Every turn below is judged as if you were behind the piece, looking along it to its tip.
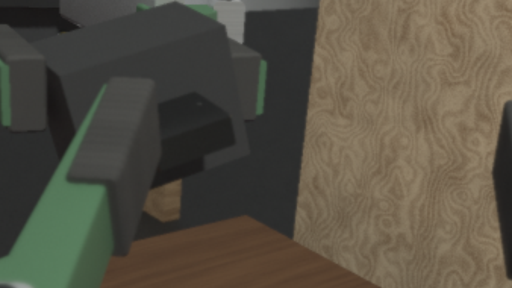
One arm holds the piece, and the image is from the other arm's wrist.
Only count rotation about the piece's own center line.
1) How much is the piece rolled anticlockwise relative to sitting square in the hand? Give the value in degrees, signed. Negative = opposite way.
-16
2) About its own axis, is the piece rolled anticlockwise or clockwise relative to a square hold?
clockwise
